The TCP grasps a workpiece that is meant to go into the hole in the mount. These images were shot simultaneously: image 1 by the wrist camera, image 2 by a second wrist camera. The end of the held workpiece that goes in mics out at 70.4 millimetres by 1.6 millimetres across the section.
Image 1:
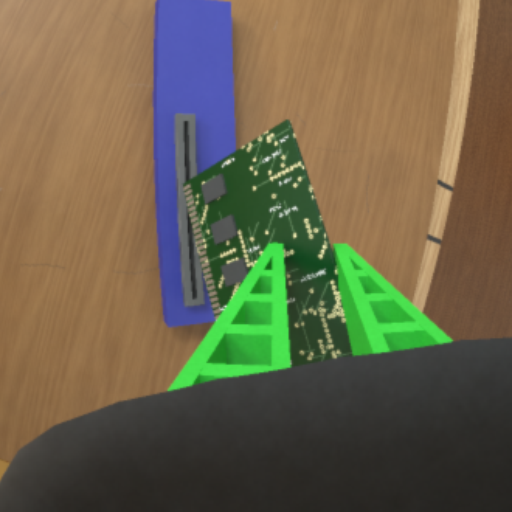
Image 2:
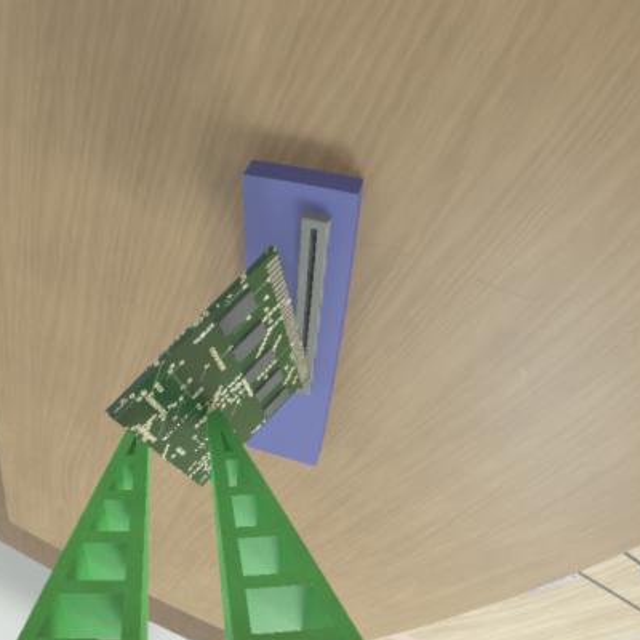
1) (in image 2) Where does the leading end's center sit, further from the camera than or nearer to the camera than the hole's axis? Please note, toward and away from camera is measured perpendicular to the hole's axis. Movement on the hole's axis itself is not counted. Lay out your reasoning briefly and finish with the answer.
Image 2: leading end at (295, 323), hole at (306, 319)
Image 1: leading end at (206, 281), hole at (189, 210)
Let g be the gap along the axis, d the offset away from image 2's camera, and s the offset to the right in image 2
s ≈ -2.5 mm
In image 2 it looks 2.1 mm out along the axis: 0.71 g + 0.71 d + 0.01 s = 2.1
In image 1 it looks 23.2 mm across the axis (down is positive): -1.0 d - 0.06 s = 23.2
Solving: g = 26.0 mm, d = -23.0 mm
Answer: Nearer
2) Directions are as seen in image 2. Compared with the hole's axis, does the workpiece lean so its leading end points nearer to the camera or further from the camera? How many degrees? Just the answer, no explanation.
Nearer, 27°
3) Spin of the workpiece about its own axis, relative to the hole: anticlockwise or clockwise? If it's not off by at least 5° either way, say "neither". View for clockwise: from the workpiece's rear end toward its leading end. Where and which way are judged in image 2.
neither
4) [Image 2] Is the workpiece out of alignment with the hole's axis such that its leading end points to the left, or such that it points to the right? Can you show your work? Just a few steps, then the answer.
Leading end at (295, 323)
30 mm back along its center line: (215, 404)
If it were straight, that would be at (260, 410)
The difference has a component of 46.2 px to the left
At about 4.11 px/mm, that's 46.2 / 4.11 = 11.2 mm
Its rear end leans asin(11.2 / 30) = 22° that way, so its leading end points to the right
Answer: Right
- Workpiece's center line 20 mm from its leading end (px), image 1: (248, 265)
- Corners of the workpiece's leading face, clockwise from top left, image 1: (182, 188), (186, 188), (234, 377), (231, 378)
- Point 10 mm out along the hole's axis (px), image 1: (195, 211)
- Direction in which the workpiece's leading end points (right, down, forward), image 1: [-0.74, 0.43, 0.51]
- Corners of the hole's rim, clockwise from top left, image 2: (310, 231), (317, 232), (302, 387), (297, 385)
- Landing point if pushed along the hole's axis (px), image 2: (318, 264)
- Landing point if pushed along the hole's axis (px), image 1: (187, 269)
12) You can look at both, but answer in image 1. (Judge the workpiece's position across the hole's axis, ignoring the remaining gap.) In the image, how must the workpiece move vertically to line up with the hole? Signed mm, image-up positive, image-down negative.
+23.2 mm
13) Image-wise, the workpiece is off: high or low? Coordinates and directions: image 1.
Low
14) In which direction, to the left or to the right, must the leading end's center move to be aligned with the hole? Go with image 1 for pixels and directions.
Right
